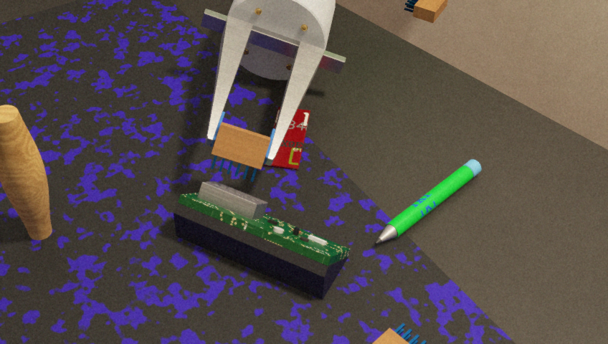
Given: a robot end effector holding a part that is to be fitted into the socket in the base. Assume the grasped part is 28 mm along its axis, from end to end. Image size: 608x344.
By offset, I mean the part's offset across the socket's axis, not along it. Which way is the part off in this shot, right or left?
It's off to the left.
